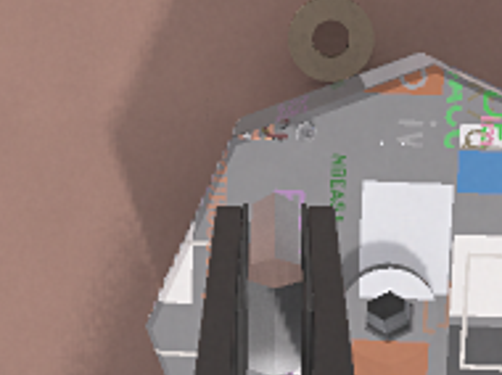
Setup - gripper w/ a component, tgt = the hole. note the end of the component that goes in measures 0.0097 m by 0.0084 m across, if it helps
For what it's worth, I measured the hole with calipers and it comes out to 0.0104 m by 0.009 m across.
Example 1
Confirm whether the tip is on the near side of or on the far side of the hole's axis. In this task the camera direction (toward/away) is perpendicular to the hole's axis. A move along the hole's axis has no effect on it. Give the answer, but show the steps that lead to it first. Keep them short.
Tip at x=275, y=214, hole at x=389, y=316
Gap along the axis ≈ 18.0 mm
Pushed straight in, it lands at x=277, y=191
Its miss has a component of 134.6 px to the near side
Scale that way ≈ 4.81 px/mm
Offset = 134.6 / 4.81 = 28.0 mm
Final answer: near side

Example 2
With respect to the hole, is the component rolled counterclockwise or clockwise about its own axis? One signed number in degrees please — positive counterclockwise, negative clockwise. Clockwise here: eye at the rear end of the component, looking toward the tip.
2

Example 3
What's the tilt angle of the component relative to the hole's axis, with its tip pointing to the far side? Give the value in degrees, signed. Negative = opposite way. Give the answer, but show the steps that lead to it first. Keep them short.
If it were straight, the component would be seen about 15° from end-on
It's seen about 26° from end-on
Its rear end leans 26 - 15 = 11° to the far side, so its tip points to the near side
Final answer: -11
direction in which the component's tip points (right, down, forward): [0.01, -0.31, 0.95]
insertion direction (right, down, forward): [0.03, -0.12, 0.99]
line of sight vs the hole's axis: 20 degrees
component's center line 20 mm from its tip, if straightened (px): x=272, y=245
